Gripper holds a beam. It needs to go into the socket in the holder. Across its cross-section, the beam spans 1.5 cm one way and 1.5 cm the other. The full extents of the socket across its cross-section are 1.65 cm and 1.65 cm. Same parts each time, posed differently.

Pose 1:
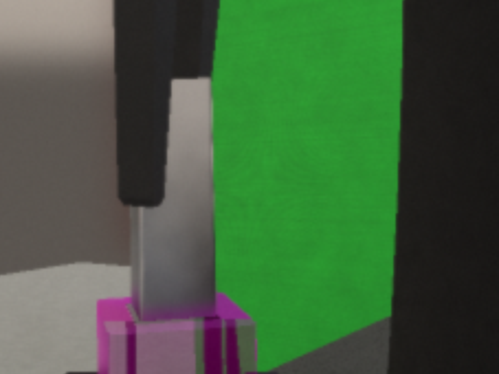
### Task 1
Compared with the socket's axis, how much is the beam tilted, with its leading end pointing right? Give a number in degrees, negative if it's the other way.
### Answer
0
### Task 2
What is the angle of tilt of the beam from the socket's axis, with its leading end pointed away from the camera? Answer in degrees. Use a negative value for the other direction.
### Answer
0
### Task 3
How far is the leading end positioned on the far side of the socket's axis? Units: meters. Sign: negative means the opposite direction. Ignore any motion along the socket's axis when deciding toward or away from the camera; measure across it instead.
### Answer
+0.0001
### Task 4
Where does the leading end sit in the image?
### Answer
(172,309)
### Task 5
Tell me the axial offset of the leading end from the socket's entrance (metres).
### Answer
0.0004

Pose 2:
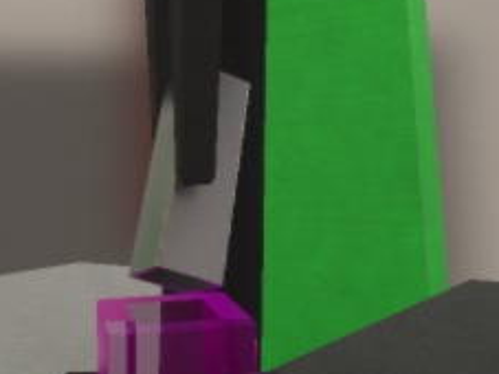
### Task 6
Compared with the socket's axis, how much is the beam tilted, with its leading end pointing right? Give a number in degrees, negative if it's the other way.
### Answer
-11
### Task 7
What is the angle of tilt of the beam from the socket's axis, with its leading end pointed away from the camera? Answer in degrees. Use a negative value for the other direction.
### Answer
-25
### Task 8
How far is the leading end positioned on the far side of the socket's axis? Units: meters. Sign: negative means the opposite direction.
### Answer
+0.0015
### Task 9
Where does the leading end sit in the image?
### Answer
(174,281)
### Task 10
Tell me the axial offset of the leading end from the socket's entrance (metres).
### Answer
0.0055

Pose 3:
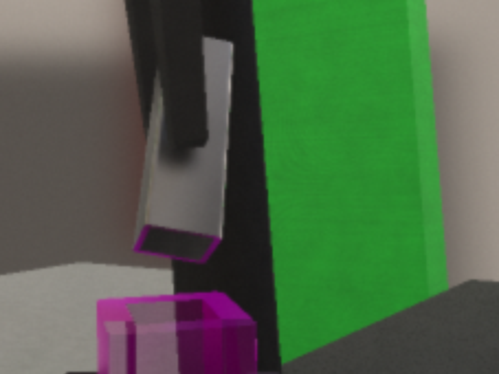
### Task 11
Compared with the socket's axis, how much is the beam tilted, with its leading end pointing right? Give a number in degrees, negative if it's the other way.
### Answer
-6
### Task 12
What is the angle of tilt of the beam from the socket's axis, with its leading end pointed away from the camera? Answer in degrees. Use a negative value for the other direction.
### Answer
-31
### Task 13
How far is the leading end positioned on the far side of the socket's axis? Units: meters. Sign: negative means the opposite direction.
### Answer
-0.0054
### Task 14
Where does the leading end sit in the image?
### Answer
(175,244)
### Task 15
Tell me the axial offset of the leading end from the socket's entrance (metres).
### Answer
0.0138

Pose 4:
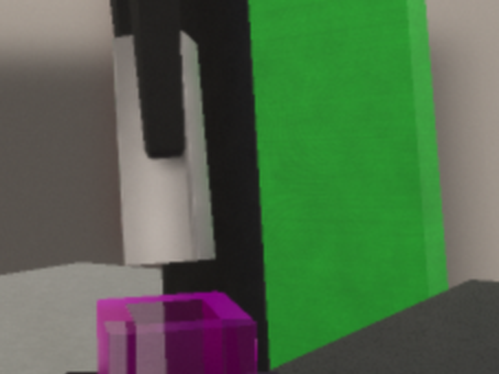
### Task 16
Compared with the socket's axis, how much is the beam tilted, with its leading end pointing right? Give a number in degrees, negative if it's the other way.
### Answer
+3
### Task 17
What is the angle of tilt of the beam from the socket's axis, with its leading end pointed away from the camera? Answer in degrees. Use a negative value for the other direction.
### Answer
-10
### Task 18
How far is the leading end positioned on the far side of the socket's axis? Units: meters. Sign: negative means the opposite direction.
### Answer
-0.0017
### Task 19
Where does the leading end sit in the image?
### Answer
(171,262)
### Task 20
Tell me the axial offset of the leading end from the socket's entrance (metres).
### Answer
0.0099

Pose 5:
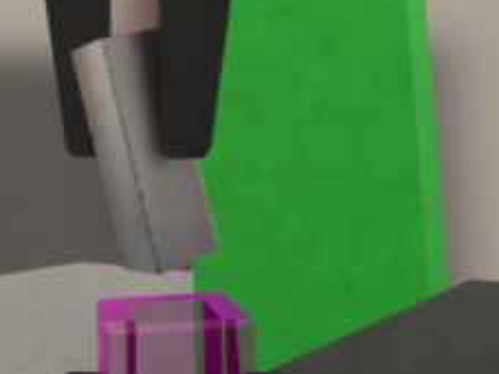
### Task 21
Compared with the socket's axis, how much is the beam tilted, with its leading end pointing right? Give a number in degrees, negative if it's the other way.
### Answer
+13
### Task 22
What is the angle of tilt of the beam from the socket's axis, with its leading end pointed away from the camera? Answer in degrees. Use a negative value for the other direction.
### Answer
+2
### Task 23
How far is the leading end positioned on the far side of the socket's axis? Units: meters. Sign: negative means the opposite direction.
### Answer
-0.0003
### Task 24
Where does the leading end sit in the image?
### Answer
(171,259)
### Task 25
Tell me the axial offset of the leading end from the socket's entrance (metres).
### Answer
0.0101

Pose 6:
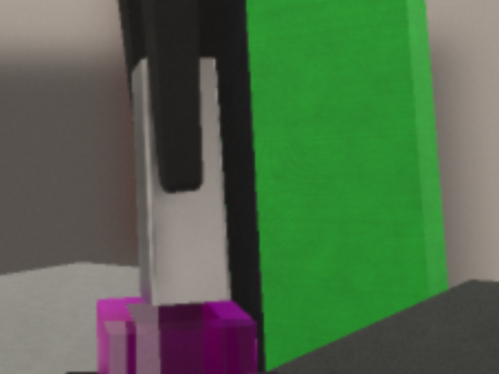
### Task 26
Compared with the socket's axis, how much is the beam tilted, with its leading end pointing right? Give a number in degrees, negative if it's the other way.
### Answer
+2
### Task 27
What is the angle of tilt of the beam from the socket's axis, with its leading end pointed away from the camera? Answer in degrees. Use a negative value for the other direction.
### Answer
-7
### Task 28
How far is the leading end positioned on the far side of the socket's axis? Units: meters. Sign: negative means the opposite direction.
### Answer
-0.0061
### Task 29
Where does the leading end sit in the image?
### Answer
(184,299)
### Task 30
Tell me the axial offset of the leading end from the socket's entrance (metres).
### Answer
0.0037

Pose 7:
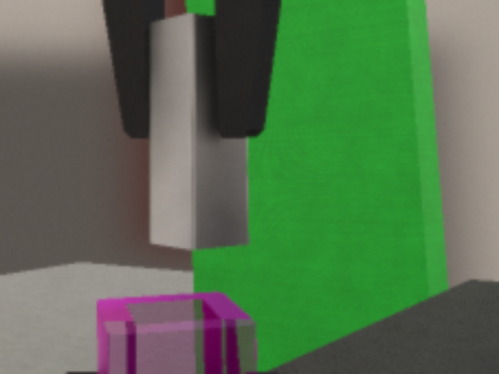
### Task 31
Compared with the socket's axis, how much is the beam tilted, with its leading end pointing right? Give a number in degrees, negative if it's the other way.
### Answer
-1
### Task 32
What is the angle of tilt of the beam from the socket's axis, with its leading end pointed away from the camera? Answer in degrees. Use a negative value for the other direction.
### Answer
-2
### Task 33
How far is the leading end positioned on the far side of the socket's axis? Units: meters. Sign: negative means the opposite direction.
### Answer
+0.0011
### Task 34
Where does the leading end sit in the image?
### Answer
(199,243)
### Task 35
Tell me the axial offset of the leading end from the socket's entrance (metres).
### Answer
0.0129

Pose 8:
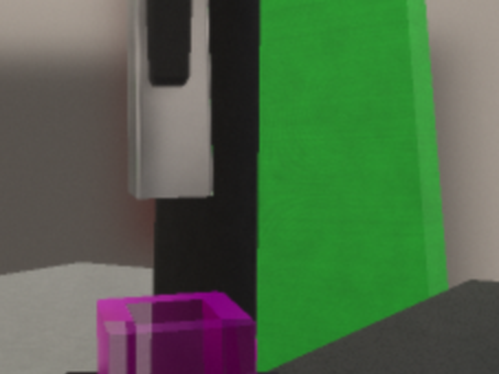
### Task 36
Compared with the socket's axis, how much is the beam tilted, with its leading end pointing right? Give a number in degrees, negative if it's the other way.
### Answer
0
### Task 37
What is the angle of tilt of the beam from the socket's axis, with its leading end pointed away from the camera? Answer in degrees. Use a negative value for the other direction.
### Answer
0
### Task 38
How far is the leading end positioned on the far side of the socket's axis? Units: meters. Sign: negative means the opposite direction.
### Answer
0.0000
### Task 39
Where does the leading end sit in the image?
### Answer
(169,193)
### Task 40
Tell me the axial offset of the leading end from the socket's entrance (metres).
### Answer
0.0231
